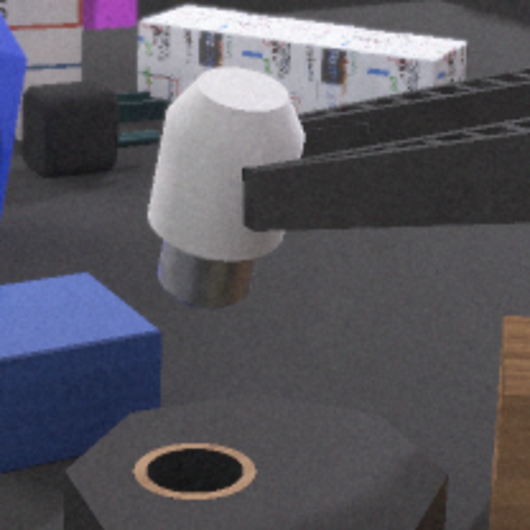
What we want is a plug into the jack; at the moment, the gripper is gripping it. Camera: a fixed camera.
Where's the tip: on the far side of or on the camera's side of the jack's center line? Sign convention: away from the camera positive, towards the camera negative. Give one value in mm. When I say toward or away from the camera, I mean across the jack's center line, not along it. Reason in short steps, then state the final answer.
Tip at [202, 290], jack at [195, 470]
Gap along the axis ≈ 31.6 mm
Pushed straight in, it lands at [196, 459]
Its miss has a component of 11.5 px away from the camera
Scale that way ≈ 2.61 px/mm
Offset = 11.5 / 2.61 = 4.4 mm
Final answer: 4.4
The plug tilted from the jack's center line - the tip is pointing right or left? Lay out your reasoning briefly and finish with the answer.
Tip at [202, 290]
30 mm back along its center line: [232, 141]
If it were straight, that would be at [207, 123]
The difference has a component of 25.2 px right
At about 5.94 px/mm, that's 25.2 / 5.94 = 4.2 mm
Its rear end leans asin(4.2 / 30) = 8° that way, so its tip points left
Final answer: Left
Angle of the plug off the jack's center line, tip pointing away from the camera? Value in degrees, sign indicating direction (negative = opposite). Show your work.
If it were straight, the plug would be seen about 69° from end-on
It's seen about 57° from end-on
Its rear end leans 69 - 57 = 12° towards the camera, so its tip points away from the camera
Final answer: 12
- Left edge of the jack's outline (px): [146, 470]
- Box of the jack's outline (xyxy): [146, 448, 243, 493]
